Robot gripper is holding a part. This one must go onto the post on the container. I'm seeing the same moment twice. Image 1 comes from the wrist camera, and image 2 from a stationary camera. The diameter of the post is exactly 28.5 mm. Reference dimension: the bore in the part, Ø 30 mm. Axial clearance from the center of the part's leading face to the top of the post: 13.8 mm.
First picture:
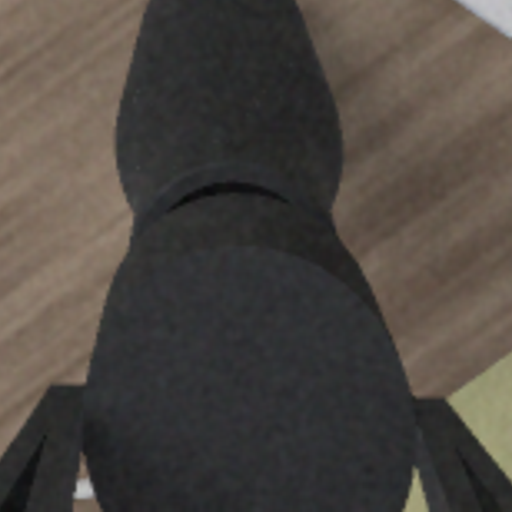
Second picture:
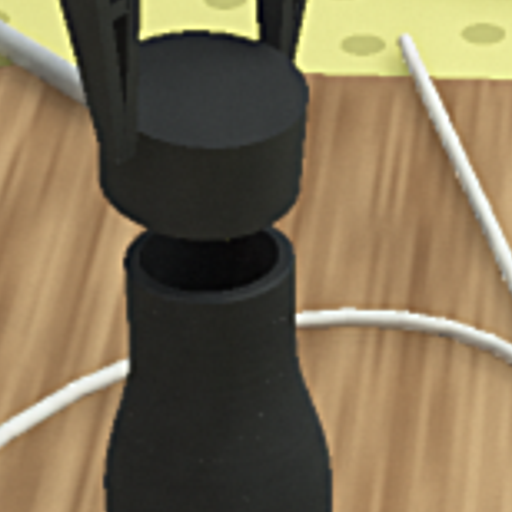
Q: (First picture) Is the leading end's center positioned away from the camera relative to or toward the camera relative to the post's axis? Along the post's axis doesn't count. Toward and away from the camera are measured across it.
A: away

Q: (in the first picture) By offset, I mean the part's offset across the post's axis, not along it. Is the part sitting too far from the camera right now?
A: Yes

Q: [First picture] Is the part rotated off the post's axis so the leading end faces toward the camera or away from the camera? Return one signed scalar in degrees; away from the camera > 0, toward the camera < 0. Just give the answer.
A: 7

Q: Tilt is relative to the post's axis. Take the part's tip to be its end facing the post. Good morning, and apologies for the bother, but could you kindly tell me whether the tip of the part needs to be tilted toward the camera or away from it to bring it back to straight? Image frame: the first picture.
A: Toward

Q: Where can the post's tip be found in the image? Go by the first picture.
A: x=235, y=273

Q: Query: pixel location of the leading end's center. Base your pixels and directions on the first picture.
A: x=241, y=344

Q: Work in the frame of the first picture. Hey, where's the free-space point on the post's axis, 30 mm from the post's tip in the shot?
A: x=243, y=425

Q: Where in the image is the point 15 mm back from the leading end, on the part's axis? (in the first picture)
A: x=246, y=411

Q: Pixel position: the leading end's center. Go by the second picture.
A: x=199, y=180

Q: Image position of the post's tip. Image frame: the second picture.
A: x=209, y=254

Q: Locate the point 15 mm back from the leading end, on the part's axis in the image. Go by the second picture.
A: x=204, y=102

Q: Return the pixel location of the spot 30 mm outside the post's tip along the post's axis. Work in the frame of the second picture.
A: x=202, y=93

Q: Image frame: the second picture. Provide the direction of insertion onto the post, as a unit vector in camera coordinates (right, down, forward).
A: [0.03, 0.75, 0.66]

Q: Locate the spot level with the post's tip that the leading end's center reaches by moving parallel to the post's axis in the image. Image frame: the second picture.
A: x=202, y=252

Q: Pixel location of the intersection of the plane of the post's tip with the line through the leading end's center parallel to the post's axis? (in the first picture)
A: x=237, y=282
